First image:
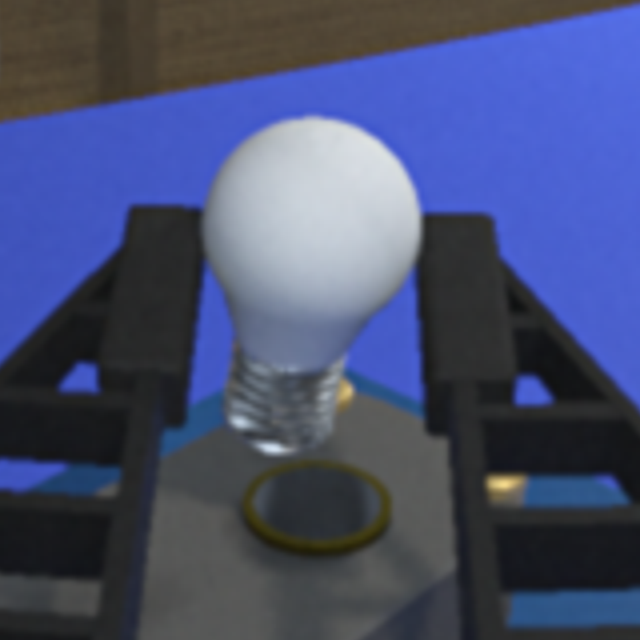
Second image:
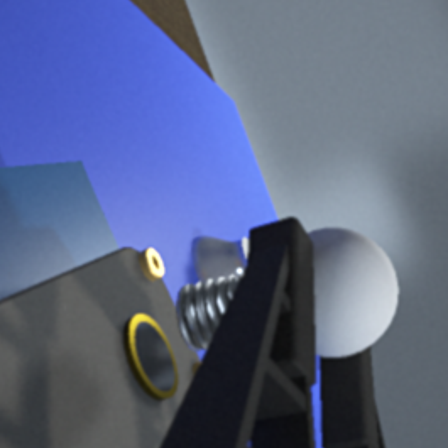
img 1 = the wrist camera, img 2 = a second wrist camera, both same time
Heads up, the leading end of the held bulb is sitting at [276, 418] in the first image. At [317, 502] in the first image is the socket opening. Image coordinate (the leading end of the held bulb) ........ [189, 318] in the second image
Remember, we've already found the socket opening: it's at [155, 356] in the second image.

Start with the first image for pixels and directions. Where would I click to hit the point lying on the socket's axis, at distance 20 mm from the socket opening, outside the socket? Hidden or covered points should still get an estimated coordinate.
[322, 346]

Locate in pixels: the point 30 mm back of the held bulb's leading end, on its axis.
[318, 186]

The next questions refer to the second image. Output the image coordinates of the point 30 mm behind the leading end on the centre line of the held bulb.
[361, 286]

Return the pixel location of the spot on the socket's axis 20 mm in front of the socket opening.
[253, 317]

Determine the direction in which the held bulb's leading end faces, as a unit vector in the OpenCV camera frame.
[-0.96, 0.20, 0.19]

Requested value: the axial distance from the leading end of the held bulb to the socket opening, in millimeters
10.0 mm

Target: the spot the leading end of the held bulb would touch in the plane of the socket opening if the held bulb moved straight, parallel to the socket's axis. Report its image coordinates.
[140, 337]

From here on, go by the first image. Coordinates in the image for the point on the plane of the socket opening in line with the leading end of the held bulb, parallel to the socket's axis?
[274, 493]

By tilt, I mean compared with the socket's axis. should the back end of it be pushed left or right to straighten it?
left

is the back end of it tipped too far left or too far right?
right

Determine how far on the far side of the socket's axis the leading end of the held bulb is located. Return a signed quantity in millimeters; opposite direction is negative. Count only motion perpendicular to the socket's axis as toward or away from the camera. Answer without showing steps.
+1.3

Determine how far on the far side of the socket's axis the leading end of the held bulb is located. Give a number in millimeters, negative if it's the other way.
+1.3

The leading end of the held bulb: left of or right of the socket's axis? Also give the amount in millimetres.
left, 4.6 mm

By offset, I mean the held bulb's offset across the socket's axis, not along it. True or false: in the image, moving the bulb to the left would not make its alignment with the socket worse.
False

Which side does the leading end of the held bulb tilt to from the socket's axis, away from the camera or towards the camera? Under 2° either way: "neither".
away

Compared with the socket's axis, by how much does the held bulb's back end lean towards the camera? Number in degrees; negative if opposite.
+9

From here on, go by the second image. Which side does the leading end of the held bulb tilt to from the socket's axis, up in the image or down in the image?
up

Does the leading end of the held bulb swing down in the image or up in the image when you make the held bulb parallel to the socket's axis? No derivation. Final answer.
down
